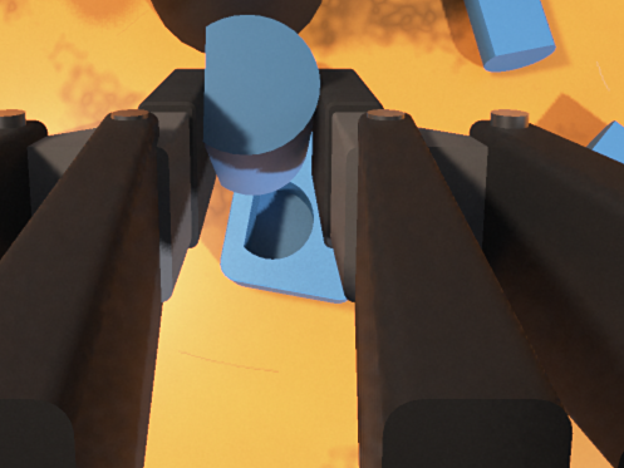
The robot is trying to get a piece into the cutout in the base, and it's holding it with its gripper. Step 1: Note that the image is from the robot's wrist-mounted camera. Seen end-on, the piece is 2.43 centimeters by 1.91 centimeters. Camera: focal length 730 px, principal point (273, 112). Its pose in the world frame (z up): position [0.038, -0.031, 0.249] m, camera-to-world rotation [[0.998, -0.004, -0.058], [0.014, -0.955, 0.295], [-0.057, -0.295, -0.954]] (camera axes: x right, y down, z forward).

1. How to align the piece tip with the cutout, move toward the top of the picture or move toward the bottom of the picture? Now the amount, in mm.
6 mm down
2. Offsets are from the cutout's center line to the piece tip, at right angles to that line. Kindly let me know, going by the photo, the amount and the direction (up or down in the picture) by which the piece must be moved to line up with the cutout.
Down, 6 mm
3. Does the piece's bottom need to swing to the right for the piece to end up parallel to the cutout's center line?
Yes
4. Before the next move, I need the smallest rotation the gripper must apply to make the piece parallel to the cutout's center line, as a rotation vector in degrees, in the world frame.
[-2, -3, 0]
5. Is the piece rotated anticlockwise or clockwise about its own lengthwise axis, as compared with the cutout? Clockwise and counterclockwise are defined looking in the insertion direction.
Anticlockwise
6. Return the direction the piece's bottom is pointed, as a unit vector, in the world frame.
[-0.06, 0.03, -1.00]
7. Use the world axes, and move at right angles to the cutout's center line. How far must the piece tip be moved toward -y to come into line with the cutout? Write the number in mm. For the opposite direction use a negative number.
6
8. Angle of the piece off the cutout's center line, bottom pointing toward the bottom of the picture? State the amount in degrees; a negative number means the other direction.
-2
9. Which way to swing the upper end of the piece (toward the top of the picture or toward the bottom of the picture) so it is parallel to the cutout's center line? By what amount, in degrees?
2 degrees up
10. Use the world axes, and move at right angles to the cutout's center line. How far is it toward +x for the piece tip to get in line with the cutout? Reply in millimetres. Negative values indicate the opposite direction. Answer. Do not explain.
0
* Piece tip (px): (253, 140)
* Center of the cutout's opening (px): (273, 218)
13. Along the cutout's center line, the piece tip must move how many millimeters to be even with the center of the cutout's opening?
Hard to tell when looking along the axis: about 64 to 88 mm. A look from the side would settle it.
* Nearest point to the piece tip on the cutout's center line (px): (254, 167)
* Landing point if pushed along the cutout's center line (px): (272, 198)
